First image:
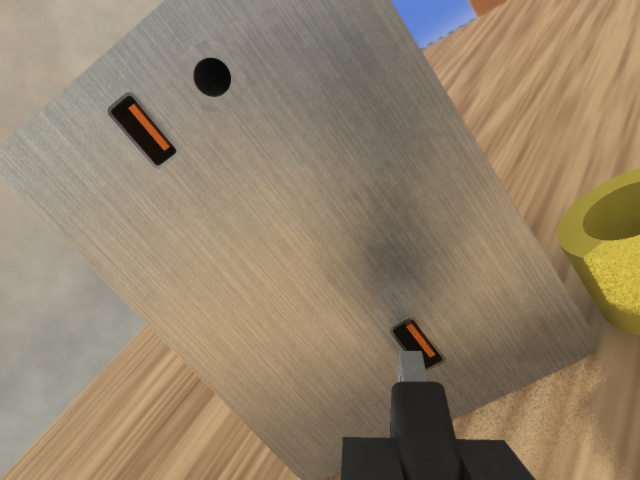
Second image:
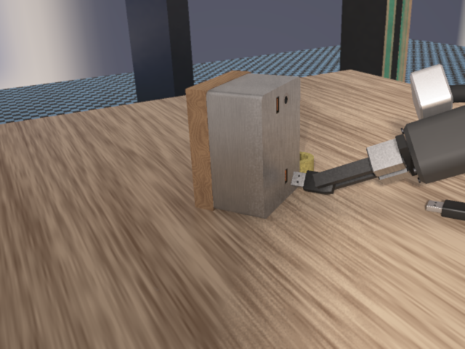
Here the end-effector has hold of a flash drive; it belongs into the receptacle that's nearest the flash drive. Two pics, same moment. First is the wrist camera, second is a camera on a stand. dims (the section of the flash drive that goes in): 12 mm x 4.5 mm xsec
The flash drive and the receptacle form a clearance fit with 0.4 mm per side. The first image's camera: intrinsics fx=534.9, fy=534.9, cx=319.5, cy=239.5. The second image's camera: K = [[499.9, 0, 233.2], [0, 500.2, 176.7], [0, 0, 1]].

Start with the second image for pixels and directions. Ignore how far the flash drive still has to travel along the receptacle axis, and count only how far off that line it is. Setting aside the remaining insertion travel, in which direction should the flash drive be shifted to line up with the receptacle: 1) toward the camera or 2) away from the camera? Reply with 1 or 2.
2

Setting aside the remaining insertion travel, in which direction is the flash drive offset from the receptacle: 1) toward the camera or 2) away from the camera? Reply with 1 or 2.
1
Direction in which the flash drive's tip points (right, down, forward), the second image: [-0.88, -0.15, 0.46]
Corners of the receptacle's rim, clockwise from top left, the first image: [391, 330], [412, 318], [443, 359], [422, 370]
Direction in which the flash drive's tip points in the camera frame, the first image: [0.05, -0.43, 0.90]
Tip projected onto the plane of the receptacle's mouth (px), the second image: [284, 177]
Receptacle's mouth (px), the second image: [286, 176]

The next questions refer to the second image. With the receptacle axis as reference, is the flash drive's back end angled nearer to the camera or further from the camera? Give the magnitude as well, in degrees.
0.0°
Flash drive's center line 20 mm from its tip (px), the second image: [315, 182]

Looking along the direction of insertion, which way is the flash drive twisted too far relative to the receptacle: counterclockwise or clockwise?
clockwise

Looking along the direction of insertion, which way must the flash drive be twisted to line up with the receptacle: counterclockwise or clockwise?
counterclockwise
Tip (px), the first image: [409, 374]
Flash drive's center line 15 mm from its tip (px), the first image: [417, 429]
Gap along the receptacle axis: 7.7 mm

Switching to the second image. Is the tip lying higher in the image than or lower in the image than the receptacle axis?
Lower
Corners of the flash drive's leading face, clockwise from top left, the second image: [293, 171], [295, 172], [292, 185], [290, 184]
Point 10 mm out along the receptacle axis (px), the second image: [296, 177]
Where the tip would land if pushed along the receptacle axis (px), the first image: [405, 351]
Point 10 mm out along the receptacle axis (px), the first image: [423, 375]
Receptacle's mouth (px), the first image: [417, 345]

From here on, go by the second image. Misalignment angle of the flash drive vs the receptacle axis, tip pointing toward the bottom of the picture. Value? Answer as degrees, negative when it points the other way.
0.0
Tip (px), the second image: [292, 178]
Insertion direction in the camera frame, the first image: [0.05, -0.43, 0.90]

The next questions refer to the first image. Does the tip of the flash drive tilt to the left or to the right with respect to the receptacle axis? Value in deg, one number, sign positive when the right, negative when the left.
0.0
